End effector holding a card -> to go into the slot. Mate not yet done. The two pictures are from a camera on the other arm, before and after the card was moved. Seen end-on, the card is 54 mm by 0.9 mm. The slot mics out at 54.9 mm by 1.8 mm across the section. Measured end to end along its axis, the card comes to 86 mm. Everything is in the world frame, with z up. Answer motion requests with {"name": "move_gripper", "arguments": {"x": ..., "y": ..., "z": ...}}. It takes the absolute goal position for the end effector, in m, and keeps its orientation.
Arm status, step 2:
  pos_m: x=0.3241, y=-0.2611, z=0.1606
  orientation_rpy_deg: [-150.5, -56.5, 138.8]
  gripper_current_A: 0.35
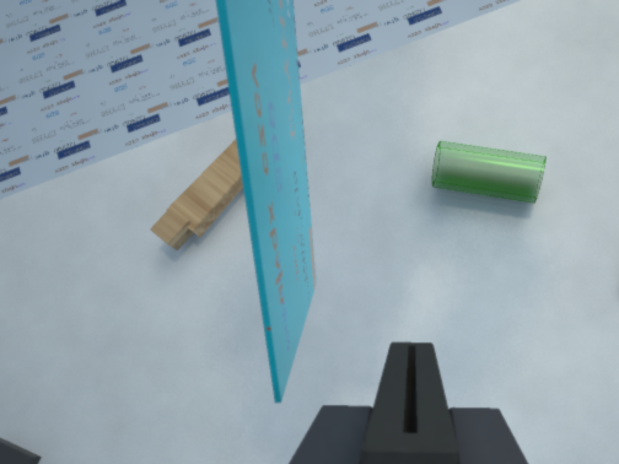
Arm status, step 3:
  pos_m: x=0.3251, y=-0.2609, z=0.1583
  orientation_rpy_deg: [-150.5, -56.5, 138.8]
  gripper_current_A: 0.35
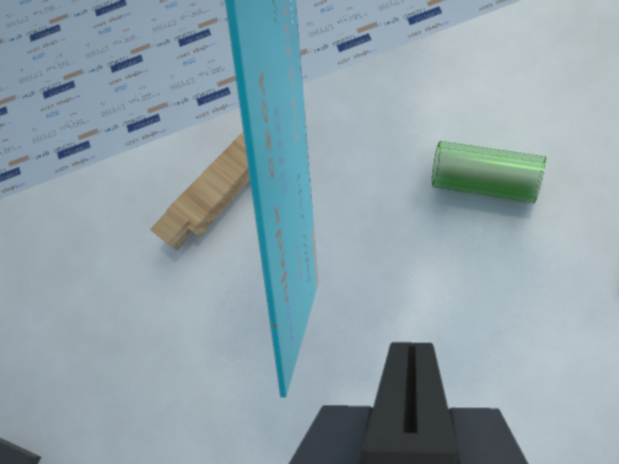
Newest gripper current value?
0.35 A
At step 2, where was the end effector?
x=0.3241, y=-0.2611, z=0.1606
